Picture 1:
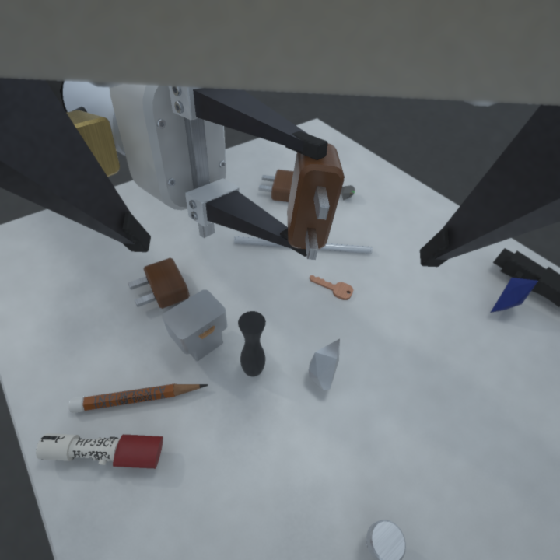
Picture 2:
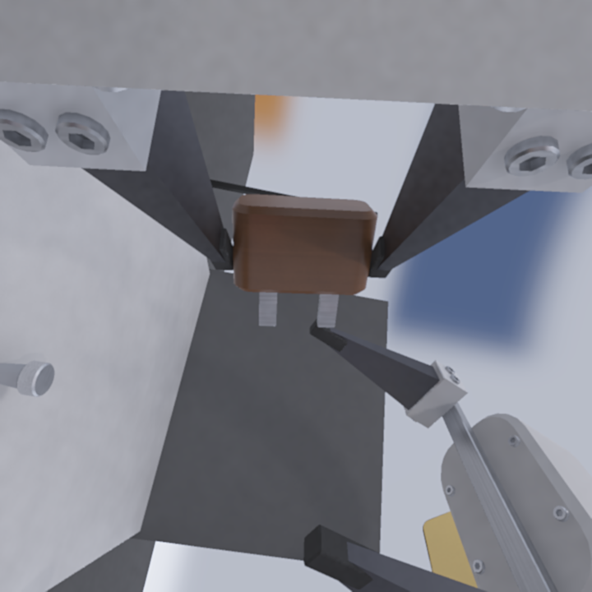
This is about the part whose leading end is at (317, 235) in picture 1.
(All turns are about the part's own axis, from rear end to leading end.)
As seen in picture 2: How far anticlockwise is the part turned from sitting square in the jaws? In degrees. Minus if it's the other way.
5

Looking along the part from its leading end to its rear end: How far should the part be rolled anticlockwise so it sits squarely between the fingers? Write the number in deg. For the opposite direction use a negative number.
5
